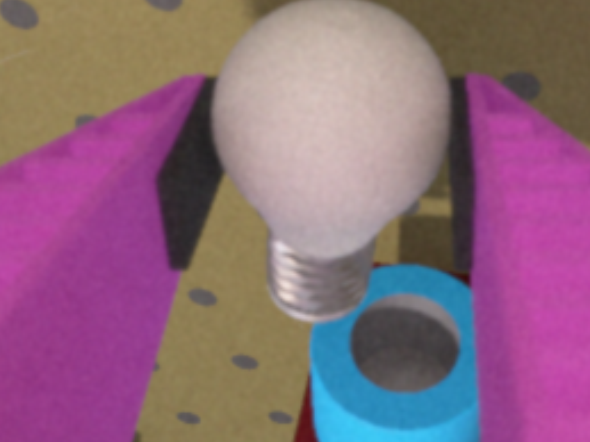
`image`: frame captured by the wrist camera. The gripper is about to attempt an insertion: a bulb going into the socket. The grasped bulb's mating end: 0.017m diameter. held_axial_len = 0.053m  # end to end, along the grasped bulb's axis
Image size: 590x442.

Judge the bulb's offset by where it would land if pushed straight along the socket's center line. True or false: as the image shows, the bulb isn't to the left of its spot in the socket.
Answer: False
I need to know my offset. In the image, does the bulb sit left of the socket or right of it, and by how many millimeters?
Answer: Left of it, 14.3 mm
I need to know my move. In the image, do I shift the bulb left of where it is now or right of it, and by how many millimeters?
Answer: Right of it, 14.3 mm
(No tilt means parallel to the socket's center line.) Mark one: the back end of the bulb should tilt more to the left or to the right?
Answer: left
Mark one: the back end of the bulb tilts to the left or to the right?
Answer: right
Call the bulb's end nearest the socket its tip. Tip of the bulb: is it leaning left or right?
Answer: Left.
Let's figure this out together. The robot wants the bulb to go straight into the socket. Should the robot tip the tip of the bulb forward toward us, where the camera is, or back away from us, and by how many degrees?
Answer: Back away from us, 2 degrees.
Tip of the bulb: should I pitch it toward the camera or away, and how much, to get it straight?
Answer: Away, 2°
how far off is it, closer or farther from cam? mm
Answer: farther, 5.9 mm
